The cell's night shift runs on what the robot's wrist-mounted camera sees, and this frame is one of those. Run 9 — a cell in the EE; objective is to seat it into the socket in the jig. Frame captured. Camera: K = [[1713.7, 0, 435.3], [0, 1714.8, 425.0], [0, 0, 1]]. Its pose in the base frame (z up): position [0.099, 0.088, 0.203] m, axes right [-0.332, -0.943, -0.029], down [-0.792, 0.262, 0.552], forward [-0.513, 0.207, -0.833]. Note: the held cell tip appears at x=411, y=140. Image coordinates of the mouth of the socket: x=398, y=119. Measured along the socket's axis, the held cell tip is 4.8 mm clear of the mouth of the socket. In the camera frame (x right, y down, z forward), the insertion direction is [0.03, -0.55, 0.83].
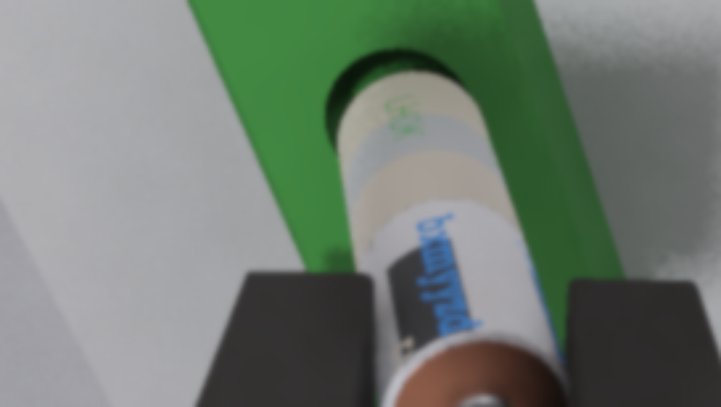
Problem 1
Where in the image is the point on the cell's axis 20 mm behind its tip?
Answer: x=434, y=233

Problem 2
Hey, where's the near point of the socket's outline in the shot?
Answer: x=406, y=48

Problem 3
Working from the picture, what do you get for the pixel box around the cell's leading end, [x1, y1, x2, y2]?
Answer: [337, 70, 484, 208]

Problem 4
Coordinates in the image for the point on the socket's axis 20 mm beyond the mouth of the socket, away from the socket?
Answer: x=388, y=210

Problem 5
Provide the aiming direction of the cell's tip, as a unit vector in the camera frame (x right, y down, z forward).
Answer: [-0.11, -0.54, 0.83]

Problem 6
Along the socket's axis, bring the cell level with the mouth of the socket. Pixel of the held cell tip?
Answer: x=413, y=120

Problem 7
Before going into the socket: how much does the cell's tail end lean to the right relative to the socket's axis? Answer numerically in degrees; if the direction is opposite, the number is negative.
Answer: +7.9

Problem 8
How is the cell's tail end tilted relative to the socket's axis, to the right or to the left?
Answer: right

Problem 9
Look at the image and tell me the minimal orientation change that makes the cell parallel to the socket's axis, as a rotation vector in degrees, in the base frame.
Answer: [-8, 2, 0]

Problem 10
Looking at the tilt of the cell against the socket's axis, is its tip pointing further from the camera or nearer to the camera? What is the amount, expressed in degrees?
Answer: further, 1.5°

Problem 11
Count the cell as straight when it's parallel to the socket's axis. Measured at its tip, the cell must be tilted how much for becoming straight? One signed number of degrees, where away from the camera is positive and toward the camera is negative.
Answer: -1.5°

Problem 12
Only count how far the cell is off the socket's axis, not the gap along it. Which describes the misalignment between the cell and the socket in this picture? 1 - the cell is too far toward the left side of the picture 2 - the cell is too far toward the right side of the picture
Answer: 2

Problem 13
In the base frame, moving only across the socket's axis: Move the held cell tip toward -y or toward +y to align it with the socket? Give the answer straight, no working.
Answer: +y

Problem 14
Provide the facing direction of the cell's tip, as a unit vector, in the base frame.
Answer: [0.04, 0.14, -0.99]

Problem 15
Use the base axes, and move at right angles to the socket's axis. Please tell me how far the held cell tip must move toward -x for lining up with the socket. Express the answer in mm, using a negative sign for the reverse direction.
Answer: -0.6
